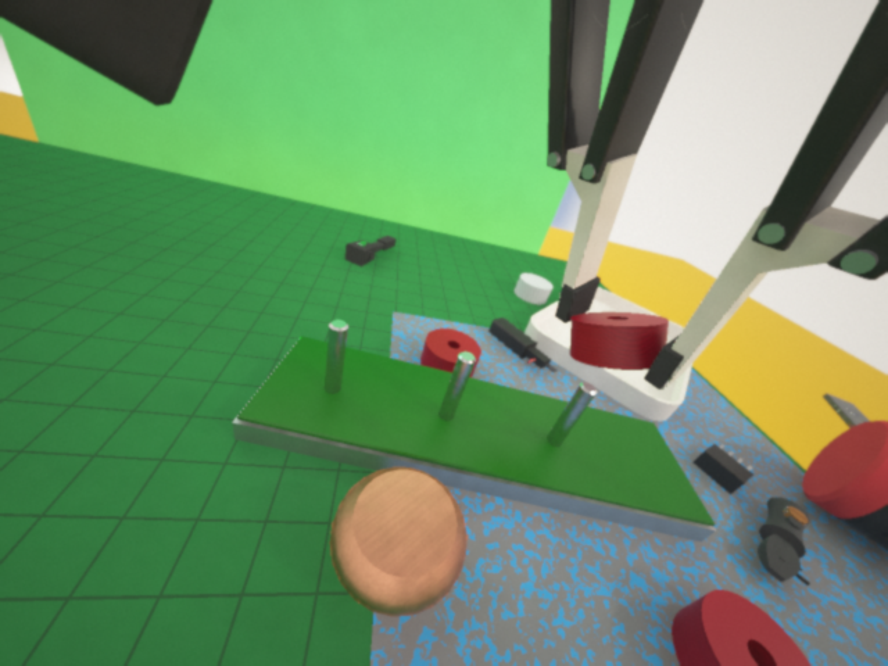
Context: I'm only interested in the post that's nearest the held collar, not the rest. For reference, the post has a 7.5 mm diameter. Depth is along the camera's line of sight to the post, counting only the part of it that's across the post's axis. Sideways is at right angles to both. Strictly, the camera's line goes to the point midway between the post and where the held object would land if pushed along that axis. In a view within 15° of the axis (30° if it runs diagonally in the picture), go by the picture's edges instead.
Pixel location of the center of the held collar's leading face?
[614, 357]
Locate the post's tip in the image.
[589, 386]
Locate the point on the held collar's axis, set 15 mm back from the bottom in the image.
[616, 321]
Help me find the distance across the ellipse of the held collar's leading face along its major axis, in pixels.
95 px
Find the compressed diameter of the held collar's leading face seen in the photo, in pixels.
22 px
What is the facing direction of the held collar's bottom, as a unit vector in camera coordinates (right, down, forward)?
[0.04, 0.98, 0.20]
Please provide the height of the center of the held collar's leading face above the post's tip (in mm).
14.9 mm
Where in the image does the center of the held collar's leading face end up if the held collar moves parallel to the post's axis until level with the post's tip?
[597, 383]
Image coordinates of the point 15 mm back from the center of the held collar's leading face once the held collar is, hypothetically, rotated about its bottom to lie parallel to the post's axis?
[634, 327]
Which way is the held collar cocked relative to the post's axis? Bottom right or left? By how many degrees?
Right, 26 deg
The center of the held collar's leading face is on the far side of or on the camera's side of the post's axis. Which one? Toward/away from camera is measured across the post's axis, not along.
Far side
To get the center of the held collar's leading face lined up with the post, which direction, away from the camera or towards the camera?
Towards
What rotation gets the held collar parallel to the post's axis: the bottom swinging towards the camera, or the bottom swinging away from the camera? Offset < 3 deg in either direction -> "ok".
Away
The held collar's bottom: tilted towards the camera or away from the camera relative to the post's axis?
Towards
